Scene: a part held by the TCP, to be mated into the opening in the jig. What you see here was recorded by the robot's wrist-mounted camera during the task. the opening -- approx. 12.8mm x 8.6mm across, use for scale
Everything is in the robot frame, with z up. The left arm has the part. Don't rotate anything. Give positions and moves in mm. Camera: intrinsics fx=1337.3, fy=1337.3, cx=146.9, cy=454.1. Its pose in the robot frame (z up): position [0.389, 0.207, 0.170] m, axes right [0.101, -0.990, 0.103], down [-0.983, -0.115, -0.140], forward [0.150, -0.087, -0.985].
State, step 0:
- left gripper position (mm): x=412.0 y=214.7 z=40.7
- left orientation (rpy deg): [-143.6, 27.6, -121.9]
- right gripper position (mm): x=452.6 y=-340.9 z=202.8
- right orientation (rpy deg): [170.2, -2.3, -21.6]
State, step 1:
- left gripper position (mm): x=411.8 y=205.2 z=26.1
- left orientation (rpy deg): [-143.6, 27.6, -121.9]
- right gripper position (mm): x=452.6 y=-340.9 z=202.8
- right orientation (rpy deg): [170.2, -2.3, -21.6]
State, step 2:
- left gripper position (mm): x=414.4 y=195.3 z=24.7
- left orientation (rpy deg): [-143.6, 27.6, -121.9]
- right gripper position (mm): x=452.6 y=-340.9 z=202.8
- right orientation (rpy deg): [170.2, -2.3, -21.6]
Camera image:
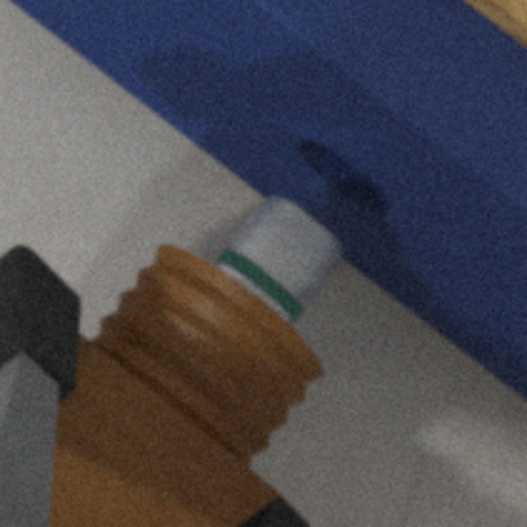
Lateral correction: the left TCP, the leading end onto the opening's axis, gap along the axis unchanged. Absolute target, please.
x=414.4 y=195.3 z=19.3
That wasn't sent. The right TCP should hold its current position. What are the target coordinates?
x=452.6 y=-340.9 z=202.8
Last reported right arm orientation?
[170.2, -2.3, -21.6]
